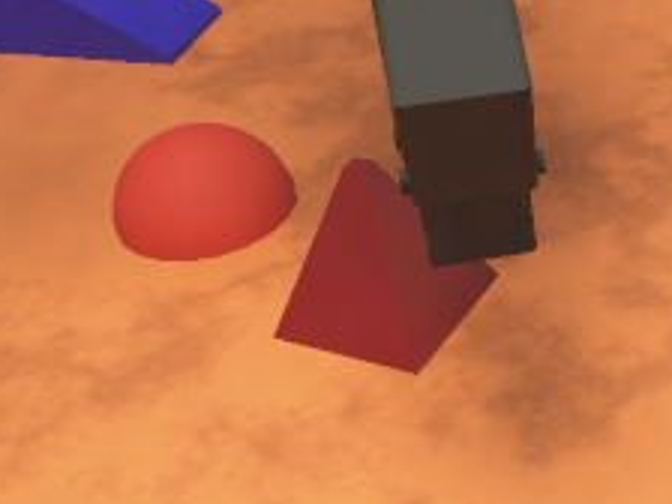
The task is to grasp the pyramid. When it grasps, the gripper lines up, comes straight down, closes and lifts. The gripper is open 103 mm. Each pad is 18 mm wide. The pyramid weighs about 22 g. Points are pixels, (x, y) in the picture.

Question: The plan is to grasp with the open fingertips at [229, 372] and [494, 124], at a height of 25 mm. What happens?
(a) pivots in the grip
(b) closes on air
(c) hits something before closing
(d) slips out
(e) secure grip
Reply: e
